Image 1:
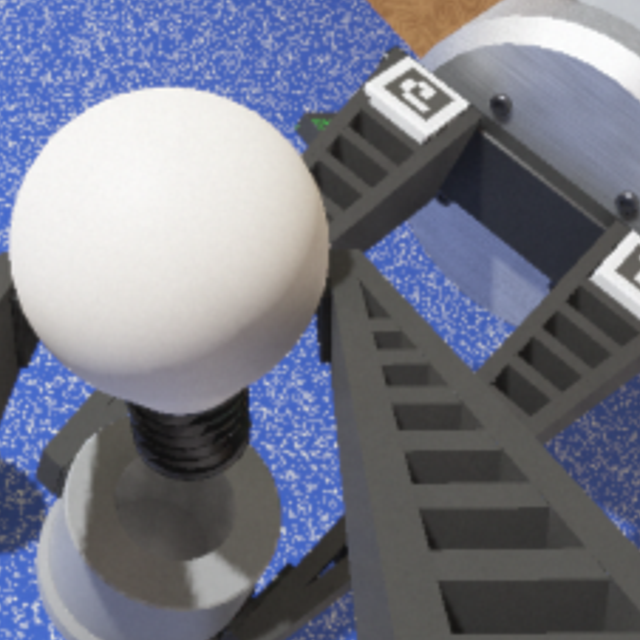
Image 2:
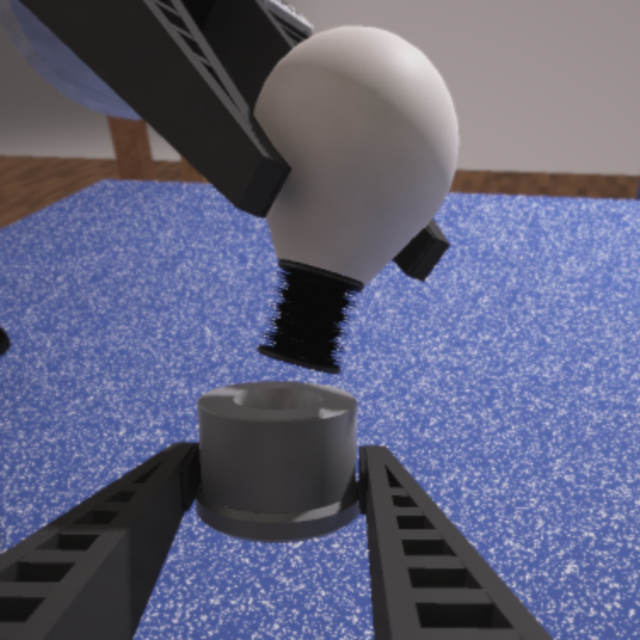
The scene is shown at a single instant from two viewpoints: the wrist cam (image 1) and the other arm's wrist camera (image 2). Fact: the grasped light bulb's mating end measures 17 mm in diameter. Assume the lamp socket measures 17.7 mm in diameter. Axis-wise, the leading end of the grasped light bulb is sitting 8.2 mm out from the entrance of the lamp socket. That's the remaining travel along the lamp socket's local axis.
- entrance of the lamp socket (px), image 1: x=176, y=502
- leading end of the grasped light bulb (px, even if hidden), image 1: x=192, y=432
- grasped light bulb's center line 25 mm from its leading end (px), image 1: x=179, y=321
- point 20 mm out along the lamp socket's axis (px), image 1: x=208, y=434
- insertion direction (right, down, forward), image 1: [-0.28, 0.58, 0.77]
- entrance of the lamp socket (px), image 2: x=278, y=398
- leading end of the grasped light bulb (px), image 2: x=298, y=363
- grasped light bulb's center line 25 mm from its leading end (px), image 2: x=333, y=227
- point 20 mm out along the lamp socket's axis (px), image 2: x=276, y=294
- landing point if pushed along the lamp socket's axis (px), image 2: x=298, y=405
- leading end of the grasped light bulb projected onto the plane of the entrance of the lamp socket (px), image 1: x=180, y=459
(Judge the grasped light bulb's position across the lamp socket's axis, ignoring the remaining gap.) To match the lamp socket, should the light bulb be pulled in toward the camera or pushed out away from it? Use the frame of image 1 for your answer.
Pulled in
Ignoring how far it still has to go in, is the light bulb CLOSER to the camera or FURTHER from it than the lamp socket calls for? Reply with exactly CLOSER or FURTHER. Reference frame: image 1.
FURTHER
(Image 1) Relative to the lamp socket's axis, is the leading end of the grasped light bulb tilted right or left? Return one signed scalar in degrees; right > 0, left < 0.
+16.4
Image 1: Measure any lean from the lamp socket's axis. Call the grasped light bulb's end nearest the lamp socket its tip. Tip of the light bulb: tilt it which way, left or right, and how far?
16.4° to the left
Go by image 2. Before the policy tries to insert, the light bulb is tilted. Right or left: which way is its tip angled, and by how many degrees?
Left, 15.0 degrees
